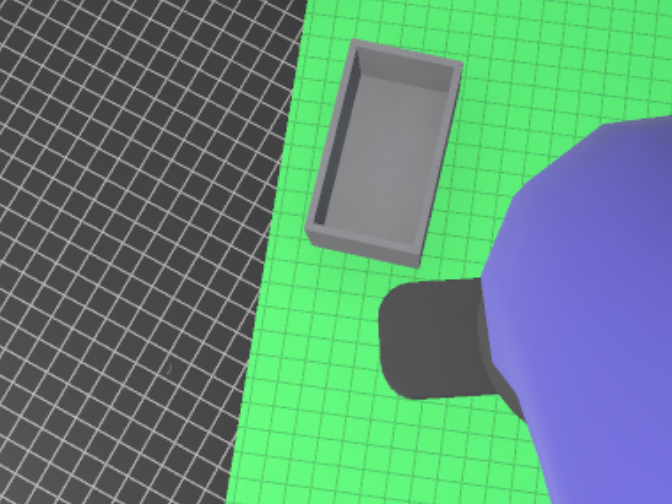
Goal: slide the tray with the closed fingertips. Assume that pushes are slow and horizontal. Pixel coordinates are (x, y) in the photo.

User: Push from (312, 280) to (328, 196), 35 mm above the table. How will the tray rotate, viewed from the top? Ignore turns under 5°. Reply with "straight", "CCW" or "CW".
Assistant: CW
